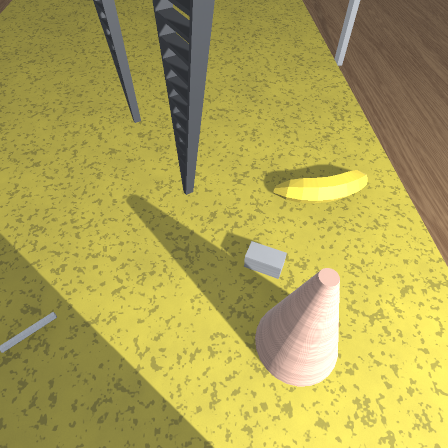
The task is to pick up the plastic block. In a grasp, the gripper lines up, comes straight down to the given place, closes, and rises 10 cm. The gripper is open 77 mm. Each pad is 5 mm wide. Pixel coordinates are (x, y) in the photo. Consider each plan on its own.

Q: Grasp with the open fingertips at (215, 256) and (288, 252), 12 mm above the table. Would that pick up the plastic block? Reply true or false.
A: false

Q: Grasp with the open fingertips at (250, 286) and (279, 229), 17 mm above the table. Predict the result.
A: It's held firmly, and lifts cleanly.

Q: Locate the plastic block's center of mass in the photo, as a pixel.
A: (265, 260)
